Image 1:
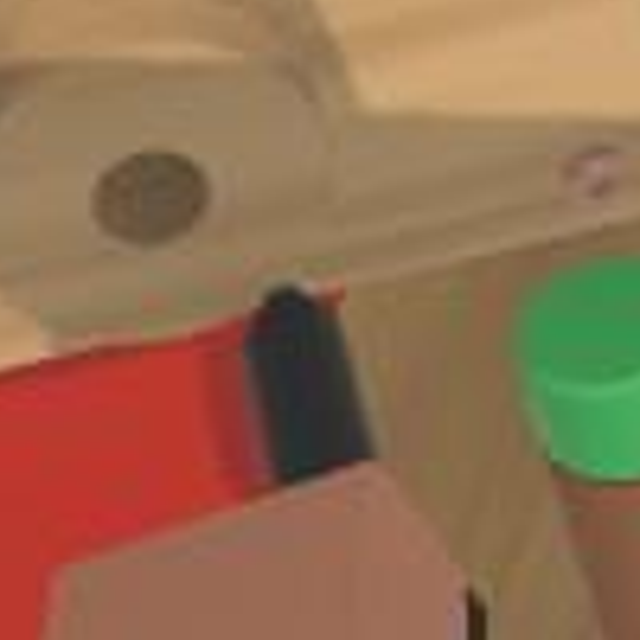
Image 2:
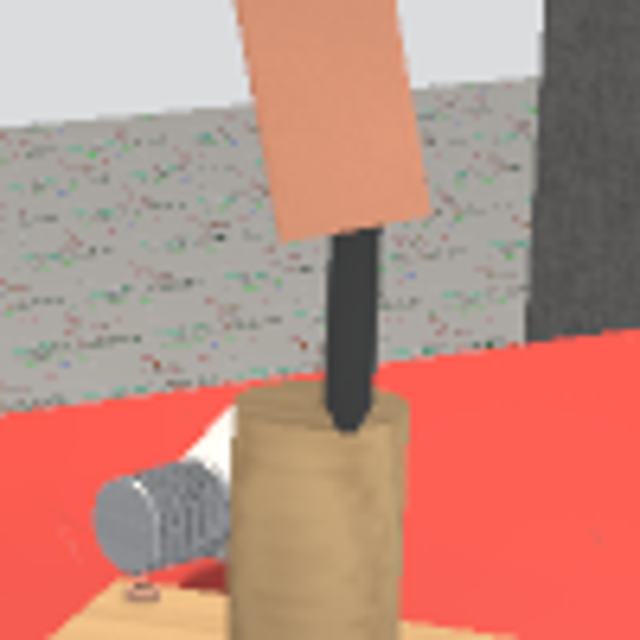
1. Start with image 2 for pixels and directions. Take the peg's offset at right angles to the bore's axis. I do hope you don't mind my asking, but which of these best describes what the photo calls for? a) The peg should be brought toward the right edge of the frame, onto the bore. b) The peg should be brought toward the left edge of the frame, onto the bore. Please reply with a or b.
b
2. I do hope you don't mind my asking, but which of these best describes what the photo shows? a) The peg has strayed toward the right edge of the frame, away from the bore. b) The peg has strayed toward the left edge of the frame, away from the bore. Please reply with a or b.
a
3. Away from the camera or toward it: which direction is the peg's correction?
Away from the camera.
